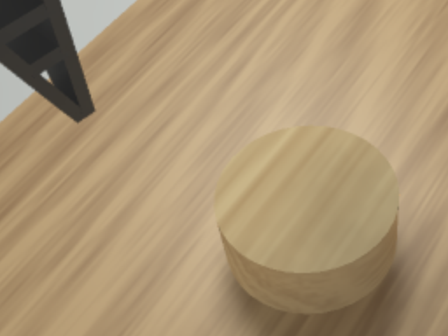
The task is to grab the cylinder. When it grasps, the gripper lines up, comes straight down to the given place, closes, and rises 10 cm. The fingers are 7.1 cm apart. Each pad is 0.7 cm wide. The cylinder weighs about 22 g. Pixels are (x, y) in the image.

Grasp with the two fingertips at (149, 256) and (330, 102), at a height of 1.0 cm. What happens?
It slips out as the fingers close.
